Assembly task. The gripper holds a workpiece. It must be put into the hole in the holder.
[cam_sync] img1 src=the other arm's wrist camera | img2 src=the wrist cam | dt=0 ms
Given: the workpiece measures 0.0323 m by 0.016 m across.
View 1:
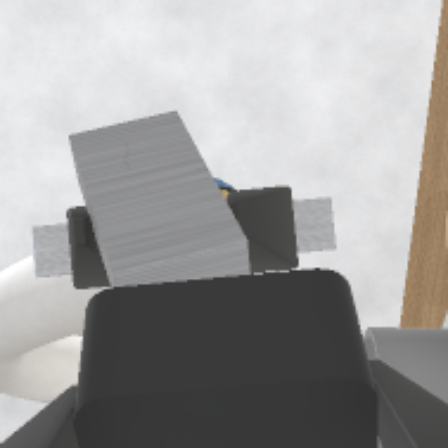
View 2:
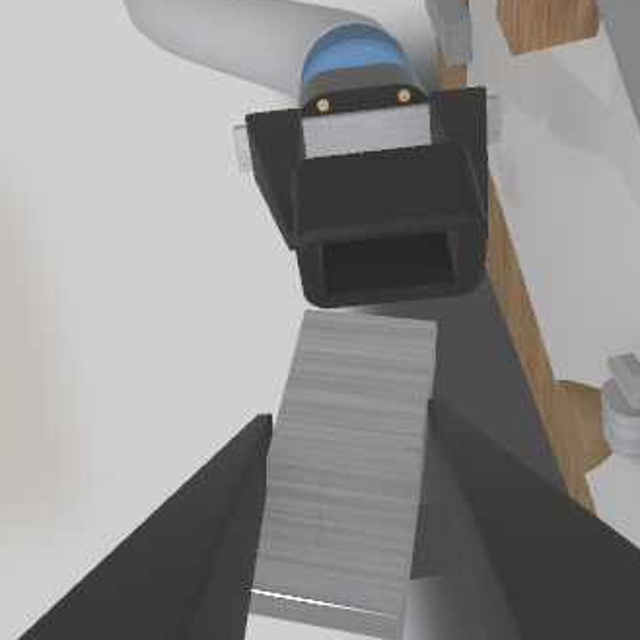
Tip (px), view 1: [184, 284]
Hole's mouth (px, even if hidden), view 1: [217, 344]
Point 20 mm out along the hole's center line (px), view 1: [213, 283]
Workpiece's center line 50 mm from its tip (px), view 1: [140, 177]
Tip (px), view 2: [371, 333]
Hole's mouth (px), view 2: [388, 264]
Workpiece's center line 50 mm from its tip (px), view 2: [335, 524]
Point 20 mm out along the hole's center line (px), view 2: [396, 320]
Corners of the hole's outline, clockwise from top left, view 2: [316, 244], [459, 229], [456, 282], [324, 295]
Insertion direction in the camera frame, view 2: [-0.03, -0.75, 0.66]
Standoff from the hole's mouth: 27.1 mm
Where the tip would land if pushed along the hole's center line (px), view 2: [362, 254]
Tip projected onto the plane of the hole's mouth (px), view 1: [186, 365]
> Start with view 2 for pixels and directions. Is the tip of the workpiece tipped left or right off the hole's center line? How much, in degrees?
Right, 14°
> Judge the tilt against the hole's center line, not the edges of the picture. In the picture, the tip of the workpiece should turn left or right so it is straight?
left
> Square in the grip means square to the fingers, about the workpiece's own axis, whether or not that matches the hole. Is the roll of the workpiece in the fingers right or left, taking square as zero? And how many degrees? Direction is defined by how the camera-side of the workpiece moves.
0°
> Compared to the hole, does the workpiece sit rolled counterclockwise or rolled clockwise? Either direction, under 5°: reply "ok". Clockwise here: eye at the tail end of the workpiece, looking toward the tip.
ok
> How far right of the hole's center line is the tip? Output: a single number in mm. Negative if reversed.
-6.9
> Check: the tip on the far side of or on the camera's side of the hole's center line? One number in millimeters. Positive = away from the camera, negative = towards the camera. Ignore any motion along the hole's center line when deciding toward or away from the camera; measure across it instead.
-5.4
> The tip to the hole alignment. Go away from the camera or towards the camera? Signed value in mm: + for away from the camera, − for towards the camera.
5.4
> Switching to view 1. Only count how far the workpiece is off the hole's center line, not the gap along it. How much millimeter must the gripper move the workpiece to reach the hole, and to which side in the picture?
6.7 mm to the right
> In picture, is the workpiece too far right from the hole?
No
